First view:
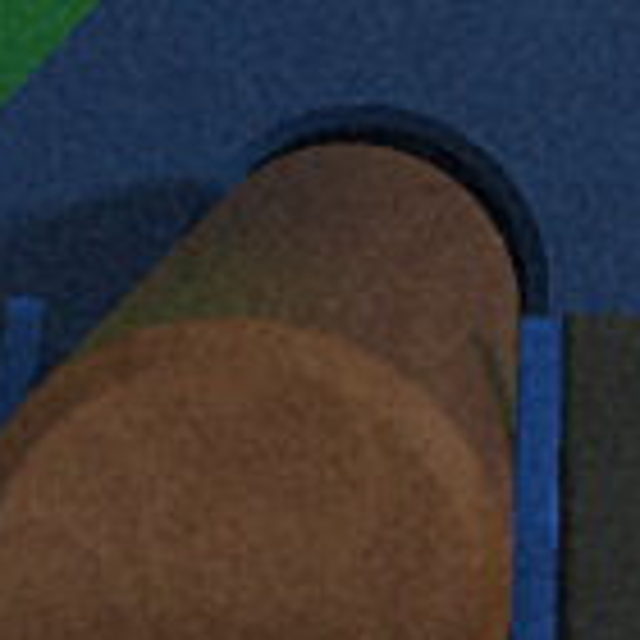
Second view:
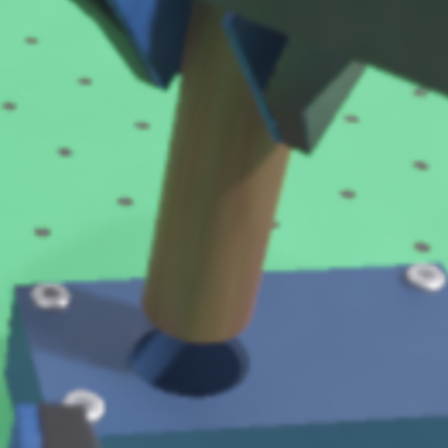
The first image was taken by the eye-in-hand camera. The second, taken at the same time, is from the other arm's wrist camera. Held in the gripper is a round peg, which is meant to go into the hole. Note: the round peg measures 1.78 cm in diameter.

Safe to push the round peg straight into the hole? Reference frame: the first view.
Yes. It's lined up and straight, so slide it straight in.

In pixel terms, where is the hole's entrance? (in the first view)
[363, 290]

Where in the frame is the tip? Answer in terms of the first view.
[351, 309]

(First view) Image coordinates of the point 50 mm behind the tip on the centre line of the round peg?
[277, 485]

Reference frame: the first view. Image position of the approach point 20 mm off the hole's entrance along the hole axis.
[343, 336]

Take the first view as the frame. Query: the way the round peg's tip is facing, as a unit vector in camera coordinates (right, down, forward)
[-0.05, -0.18, 0.98]

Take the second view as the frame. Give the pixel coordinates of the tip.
[195, 312]

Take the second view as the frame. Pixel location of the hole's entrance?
[186, 355]

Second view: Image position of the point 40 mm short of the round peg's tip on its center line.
[240, 95]

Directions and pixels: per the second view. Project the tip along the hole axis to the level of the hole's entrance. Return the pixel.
[185, 355]

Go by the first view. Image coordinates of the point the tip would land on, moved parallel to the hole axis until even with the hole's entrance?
[360, 289]
